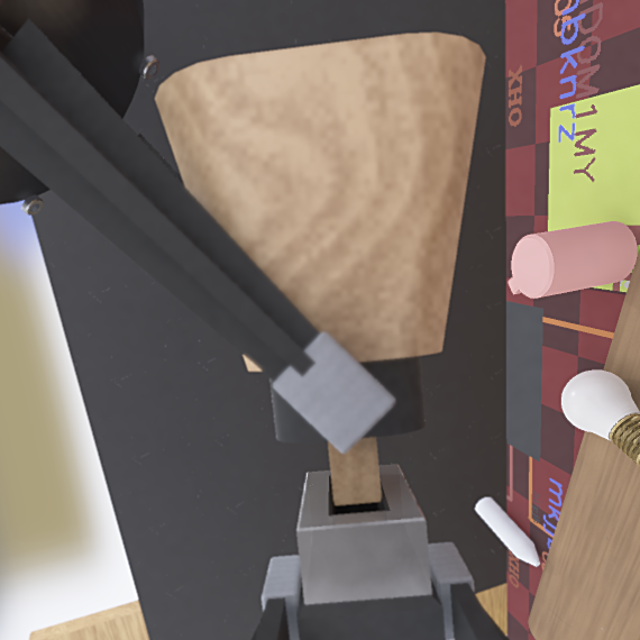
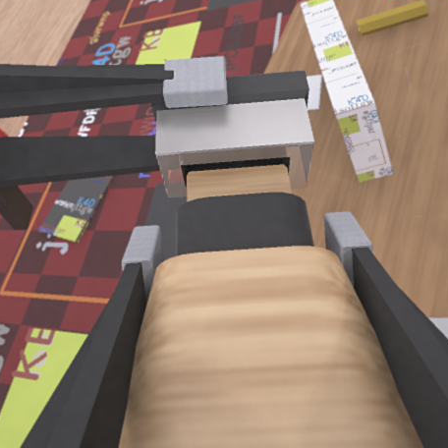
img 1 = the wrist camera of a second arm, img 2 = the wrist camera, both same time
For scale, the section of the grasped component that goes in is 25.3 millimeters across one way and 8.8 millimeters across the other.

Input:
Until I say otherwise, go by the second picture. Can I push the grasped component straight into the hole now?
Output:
Yes. It's lined up and straight, so slide it straight in.
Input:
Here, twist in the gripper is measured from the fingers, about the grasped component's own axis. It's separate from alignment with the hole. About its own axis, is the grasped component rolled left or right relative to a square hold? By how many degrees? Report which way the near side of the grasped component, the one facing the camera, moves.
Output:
0 degrees
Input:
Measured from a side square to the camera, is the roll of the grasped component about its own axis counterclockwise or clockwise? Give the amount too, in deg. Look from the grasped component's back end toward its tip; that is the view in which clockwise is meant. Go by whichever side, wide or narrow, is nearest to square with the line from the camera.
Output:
1 degree clockwise
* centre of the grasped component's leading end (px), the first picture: (355, 485)
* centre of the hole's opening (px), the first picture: (355, 491)
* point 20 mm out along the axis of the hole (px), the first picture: (346, 396)
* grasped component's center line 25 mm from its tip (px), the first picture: (343, 365)
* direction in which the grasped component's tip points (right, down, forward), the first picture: [0.10, 0.99, 0.11]
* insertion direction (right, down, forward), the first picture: [0.10, 0.99, 0.11]
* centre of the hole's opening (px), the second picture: (235, 172)
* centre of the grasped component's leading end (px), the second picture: (236, 176)
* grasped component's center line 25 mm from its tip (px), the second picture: (246, 273)
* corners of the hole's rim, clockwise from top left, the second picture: (183, 166), (287, 158), (285, 178), (187, 185)
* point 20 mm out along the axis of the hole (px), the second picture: (242, 247)
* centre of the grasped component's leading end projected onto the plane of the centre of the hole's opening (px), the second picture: (236, 172)
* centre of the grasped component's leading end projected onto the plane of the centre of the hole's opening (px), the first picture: (355, 490)
